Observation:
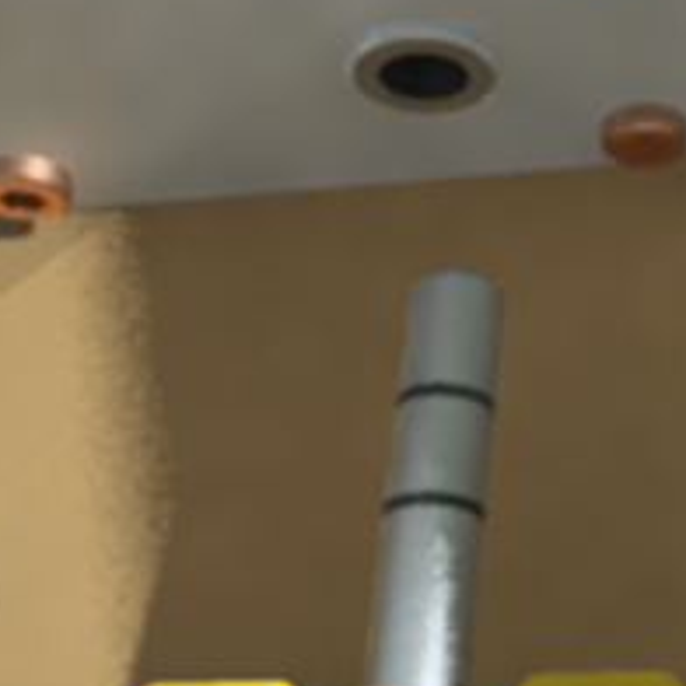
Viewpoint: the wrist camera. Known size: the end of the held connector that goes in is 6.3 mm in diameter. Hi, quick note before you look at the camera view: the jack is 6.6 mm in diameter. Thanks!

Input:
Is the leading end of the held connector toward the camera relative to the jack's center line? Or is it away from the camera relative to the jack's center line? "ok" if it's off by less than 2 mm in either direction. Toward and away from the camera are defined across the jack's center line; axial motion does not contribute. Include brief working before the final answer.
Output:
Leading end at [459, 284], jack at [424, 76]
Gap along the axis ≈ 16.4 mm
Pushed straight in, it lands at [461, 82]
Its miss has a component of 4.8 px away from the camera
Scale that way ≈ 7.41 px/mm
Offset = 4.8 / 7.41 = 0.6 mm
Final answer: ok

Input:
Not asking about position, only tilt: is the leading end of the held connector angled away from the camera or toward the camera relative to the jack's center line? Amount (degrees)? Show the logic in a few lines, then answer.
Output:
If it were straight, the held connector would be seen about 64° from end-on
It's seen about 61° from end-on
Its tail end leans 64 - 61 = 3° toward the camera, so its leading end points away from the camera
Final answer: Away, 3°

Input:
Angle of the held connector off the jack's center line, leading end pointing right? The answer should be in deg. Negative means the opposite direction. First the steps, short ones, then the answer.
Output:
Leading end at [459, 284]
20 mm back along its center line: [429, 562]
If it were straight, that would be at [456, 567]
The difference has a component of 27.2 px left
At about 16.32 px/mm, that's 27.2 / 16.32 = 1.7 mm
Its tail end leans asin(1.7 / 20) = 5° that way, so its leading end points right
Final answer: 5

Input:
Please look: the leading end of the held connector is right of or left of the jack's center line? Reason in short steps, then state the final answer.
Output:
Leading end at [459, 284], jack at [424, 76]
Gap along the axis ≈ 16.4 mm
Pushed straight in, it lands at [461, 82]
Its miss has a component of 37.7 px right
Scale that way ≈ 14.17 px/mm
Offset = 37.7 / 14.17 = 2.7 mm
Final answer: Right
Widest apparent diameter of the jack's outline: 93 px
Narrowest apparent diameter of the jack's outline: 49 px
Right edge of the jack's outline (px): [470, 78]
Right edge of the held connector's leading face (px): [492, 287]
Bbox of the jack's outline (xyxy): [377, 51, 470, 100]
